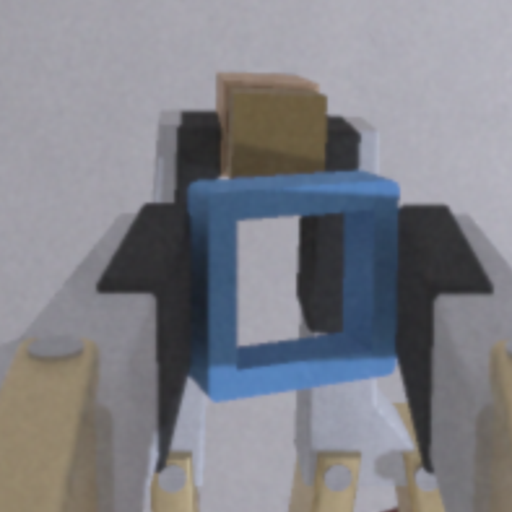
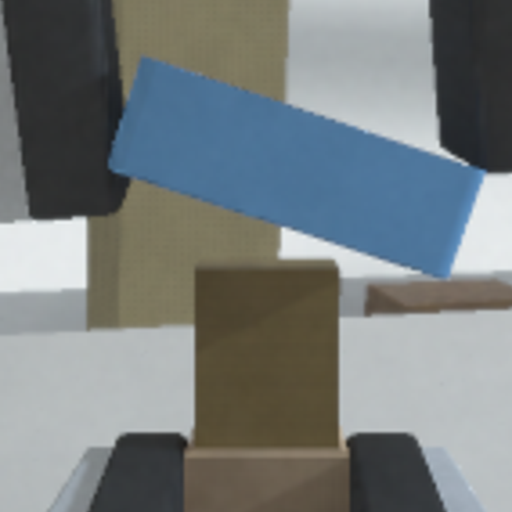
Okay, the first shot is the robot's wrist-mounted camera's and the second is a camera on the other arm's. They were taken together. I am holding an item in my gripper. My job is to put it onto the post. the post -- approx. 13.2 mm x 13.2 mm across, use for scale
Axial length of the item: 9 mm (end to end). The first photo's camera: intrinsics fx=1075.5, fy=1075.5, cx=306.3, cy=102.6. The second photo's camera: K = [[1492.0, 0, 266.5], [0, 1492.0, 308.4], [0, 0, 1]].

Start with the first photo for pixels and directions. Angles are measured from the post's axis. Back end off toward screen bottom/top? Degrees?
Toward screen bottom, 2°
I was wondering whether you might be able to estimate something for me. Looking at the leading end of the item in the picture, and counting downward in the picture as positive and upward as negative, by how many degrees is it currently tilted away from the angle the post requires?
-2°
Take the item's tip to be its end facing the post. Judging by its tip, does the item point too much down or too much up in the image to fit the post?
up
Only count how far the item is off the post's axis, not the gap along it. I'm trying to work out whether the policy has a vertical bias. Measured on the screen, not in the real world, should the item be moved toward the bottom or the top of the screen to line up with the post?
Top
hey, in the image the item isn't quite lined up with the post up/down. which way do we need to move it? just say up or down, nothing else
up
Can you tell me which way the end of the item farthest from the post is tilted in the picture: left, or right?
Right
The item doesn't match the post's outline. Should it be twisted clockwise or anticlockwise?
clockwise
